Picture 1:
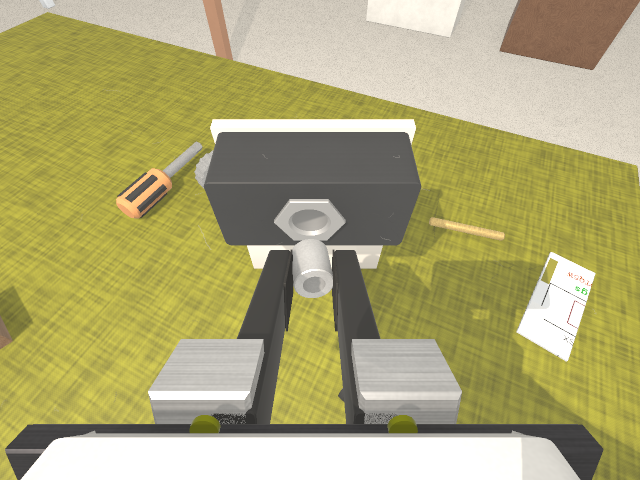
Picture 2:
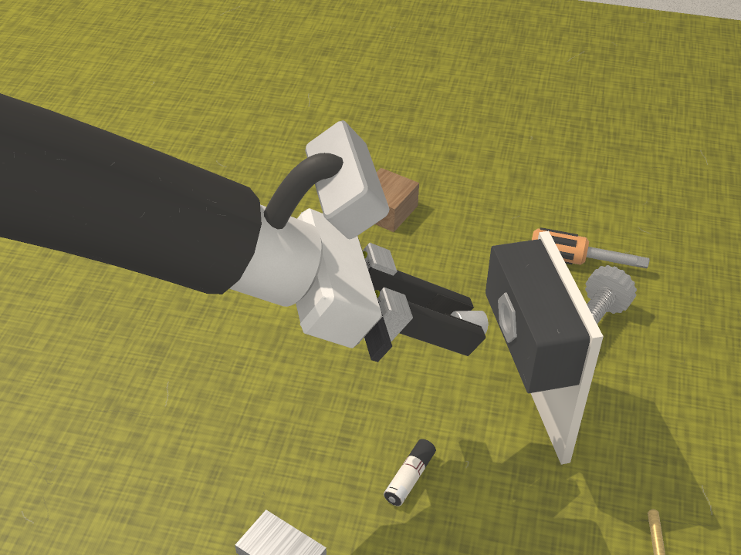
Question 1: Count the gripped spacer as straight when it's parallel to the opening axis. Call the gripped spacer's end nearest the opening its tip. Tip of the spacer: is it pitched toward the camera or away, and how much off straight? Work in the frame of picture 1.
Away, 17°
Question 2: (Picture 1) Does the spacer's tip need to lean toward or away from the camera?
It needs to lean toward the camera.
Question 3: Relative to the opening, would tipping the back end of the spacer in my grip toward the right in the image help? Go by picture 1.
No
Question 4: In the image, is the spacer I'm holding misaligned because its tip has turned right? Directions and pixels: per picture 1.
No
